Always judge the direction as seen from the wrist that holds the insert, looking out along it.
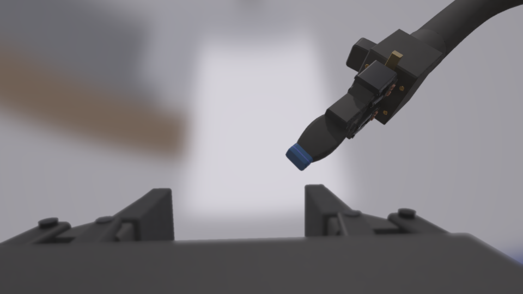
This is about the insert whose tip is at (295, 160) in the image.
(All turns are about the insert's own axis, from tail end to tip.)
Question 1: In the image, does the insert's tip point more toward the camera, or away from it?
toward

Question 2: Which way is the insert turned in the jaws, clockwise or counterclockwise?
counterclockwise
